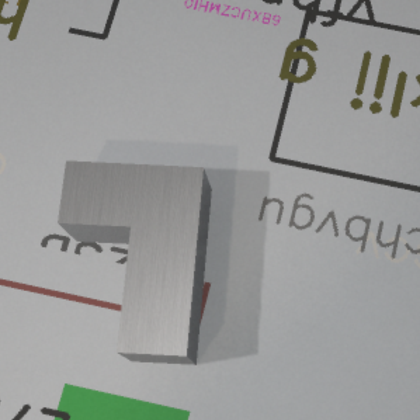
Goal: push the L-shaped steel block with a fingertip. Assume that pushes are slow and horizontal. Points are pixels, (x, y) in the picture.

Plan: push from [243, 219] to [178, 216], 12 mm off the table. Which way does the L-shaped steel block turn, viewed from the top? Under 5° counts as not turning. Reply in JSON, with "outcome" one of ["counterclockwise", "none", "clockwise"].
{"outcome": "counterclockwise"}
